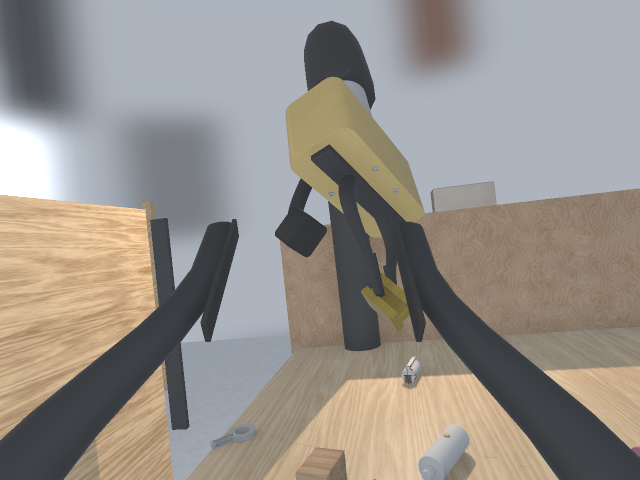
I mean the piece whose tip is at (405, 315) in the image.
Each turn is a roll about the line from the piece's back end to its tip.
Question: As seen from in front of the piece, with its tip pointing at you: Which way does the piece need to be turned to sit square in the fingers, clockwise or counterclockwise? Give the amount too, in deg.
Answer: Counterclockwise, 16°
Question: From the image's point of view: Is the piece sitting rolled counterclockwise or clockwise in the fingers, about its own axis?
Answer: Clockwise
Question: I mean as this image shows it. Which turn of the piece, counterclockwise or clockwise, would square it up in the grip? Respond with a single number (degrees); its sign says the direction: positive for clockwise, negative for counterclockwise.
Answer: -16
